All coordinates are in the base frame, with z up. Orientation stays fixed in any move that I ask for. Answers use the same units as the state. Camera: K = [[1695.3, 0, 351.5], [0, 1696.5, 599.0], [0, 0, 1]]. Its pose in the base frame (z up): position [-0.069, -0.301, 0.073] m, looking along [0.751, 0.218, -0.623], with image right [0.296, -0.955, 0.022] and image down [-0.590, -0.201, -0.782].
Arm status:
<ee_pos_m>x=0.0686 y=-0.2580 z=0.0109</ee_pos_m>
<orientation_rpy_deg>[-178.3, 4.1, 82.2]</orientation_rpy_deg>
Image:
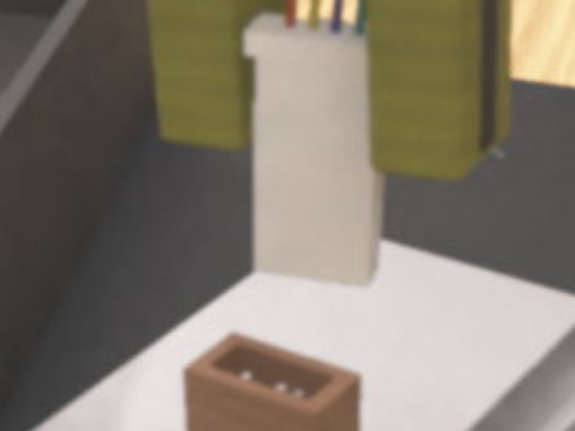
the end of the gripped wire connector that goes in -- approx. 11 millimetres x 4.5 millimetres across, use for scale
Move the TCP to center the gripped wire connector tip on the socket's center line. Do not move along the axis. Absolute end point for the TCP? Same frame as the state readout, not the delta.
x=0.0671 y=-0.2541 z=0.0109
